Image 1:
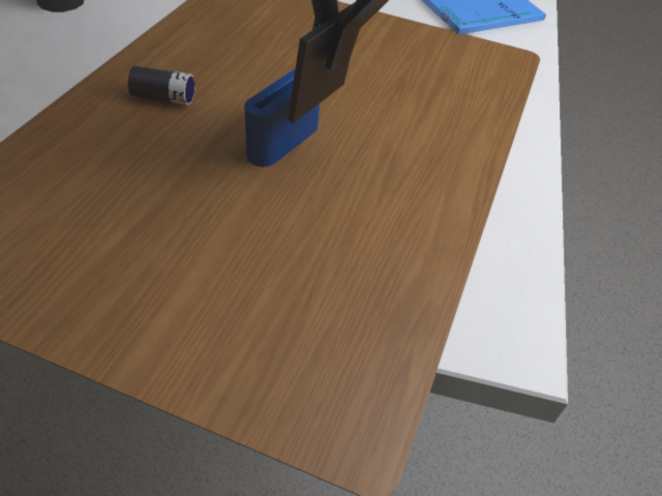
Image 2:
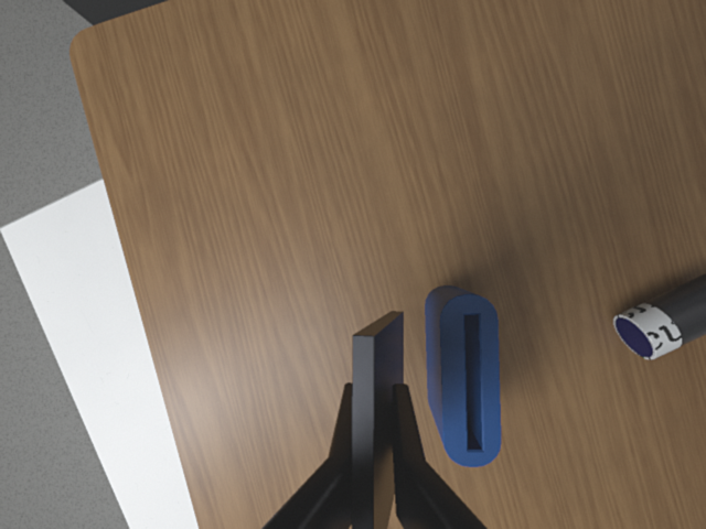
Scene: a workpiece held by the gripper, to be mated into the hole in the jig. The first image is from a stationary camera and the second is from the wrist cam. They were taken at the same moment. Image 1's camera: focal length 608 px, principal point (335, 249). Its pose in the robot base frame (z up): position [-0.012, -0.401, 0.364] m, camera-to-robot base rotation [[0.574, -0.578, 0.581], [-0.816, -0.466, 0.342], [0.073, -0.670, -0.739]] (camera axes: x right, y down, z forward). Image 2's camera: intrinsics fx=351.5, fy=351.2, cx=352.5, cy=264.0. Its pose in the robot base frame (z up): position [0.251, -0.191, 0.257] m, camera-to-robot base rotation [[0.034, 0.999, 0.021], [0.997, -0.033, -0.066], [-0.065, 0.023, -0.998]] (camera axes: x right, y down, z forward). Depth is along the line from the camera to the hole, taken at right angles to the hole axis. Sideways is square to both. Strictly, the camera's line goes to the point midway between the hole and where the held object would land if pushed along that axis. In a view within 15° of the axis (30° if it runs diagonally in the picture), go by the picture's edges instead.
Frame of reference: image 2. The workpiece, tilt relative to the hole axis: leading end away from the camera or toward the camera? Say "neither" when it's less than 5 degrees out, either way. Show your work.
Leading end at (397, 380)
50 mm back along its center line: (377, 426)
If it were straight, that would be at (407, 439)
The difference has a component of 23.0 px toward the camera
At about 3.36 px/mm, that's 23.0 / 3.36 = 6.8 mm
Its tail end leans asin(6.8 / 50) = 8° that way, so its leading end points away from the camera
Answer: away

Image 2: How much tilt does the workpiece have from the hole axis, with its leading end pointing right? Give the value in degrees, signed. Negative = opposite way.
8

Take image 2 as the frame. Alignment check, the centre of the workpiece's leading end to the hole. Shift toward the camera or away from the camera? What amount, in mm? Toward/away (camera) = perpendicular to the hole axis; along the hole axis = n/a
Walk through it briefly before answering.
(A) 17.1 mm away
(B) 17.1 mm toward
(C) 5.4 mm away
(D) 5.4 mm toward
Image 2: leading end at (397, 380), hole at (473, 382)
Image 1: leading end at (316, 101), hole at (283, 89)
Let g be the gap along the axis, d the offset away from image 2's camera, and s the offset to the right in image 2
s ≈ -30.0 mm
In image 2 it looks -18.5 mm out along the axis: 0.41 g + 0.89 d + 0.19 s = -18.5
In image 1 it looks -8.3 mm out along the axis: 0.84 g + 0.53 d + 0.14 s = -8.3
Solving: g = 5.9 mm, d = -17.1 mm
Answer: A

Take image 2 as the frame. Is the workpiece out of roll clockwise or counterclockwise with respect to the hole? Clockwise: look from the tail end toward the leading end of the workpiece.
clockwise
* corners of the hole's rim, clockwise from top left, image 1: (254, 104), (304, 71), (310, 74), (260, 108)
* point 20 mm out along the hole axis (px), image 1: (283, 65)
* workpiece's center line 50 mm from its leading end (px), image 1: (327, 47)
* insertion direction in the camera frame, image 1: [-0.07, 0.67, 0.74]
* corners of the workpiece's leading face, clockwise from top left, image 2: (391, 310), (403, 311), (403, 451), (391, 450)
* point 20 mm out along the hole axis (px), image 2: (488, 401)
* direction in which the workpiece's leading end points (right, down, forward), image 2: [0.24, 0.04, 0.97]
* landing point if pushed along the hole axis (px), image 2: (396, 375)
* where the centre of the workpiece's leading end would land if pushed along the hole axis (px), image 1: (316, 108)
